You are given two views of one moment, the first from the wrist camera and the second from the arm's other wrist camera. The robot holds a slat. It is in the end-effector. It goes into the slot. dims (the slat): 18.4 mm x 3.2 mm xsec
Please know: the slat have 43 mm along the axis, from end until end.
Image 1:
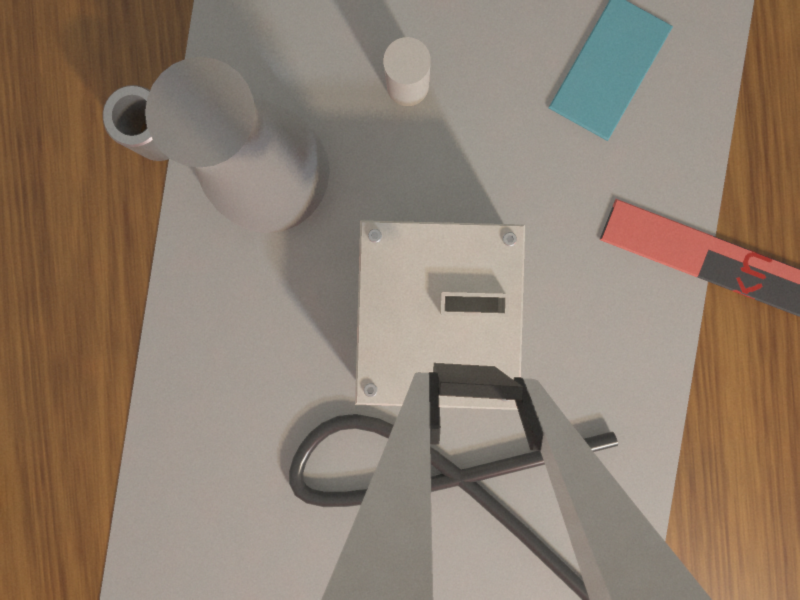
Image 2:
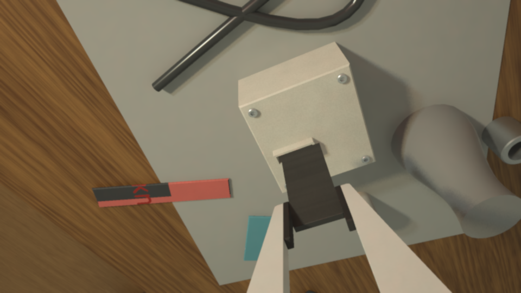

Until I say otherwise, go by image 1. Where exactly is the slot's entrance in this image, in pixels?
[474, 304]
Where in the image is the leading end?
[463, 369]
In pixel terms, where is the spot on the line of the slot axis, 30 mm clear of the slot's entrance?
[486, 305]
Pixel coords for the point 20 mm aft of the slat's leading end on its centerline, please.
[470, 378]
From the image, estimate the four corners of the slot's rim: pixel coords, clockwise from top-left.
[444, 295], [505, 297], [505, 313], [444, 311]
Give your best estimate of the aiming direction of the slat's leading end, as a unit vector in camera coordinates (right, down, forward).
[0.03, 0.01, 1.00]
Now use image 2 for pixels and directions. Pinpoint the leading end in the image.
[300, 151]
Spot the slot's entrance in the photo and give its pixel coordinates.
[295, 154]
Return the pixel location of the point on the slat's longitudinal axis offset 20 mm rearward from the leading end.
[308, 180]
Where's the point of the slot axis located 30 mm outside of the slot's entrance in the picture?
[304, 192]
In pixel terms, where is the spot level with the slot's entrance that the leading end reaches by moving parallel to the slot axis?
[293, 123]
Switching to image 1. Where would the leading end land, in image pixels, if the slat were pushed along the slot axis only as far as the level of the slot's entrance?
[457, 360]
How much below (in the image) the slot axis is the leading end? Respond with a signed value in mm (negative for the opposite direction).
19.2
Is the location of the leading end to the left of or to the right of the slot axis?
left
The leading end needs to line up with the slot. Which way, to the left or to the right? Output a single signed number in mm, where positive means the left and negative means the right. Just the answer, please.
-6.0
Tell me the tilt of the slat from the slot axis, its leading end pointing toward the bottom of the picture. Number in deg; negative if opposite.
1
